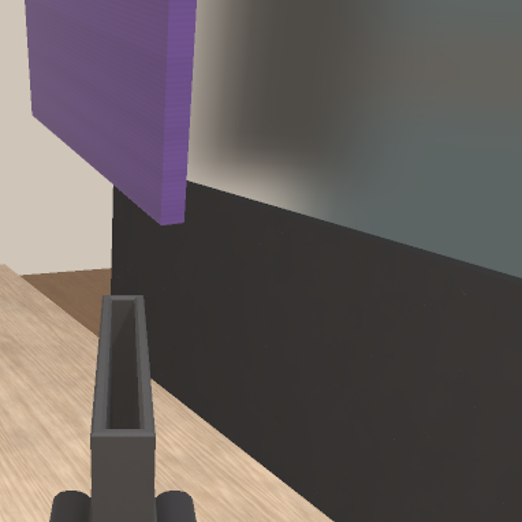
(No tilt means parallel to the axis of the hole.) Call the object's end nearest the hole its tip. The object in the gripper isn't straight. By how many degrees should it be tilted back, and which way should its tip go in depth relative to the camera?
9°, tip toward the camera
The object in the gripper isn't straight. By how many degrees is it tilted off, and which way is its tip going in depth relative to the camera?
9°, tip away from the camera
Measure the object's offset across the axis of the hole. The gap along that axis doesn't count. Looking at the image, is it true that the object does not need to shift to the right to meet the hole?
No
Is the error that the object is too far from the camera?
Yes
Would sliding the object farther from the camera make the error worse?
Yes
